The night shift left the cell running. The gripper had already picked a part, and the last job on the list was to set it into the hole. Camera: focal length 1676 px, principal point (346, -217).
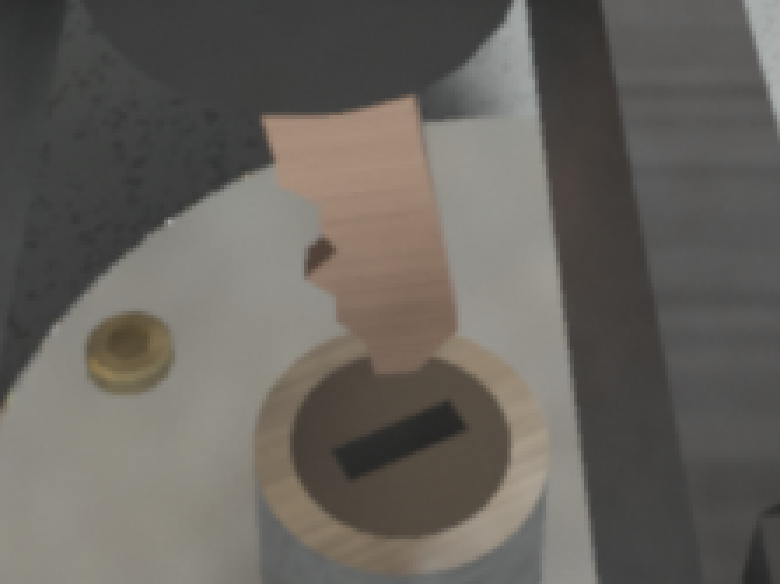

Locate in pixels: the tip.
(396, 357)
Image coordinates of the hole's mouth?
(400, 440)
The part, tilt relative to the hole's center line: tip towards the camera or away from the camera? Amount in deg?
1° towards
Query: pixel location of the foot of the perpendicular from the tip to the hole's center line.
(400, 332)
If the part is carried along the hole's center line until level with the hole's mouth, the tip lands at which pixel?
(397, 465)
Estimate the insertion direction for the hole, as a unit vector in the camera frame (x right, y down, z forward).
[0.02, 0.86, 0.50]
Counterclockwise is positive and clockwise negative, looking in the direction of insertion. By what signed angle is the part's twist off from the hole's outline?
-27°
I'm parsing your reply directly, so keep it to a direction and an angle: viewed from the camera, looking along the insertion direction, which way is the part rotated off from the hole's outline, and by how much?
clockwise 27°
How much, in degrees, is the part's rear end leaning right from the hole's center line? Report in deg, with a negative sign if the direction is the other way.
-9
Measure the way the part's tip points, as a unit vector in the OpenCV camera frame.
[0.17, 0.86, 0.48]
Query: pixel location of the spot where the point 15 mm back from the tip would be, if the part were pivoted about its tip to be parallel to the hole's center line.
(395, 173)
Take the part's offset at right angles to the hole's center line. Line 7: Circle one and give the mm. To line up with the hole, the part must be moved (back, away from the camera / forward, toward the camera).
Back, away from the camera, 2.0 mm
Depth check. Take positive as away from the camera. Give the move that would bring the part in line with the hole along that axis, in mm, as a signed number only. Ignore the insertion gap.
+2.0
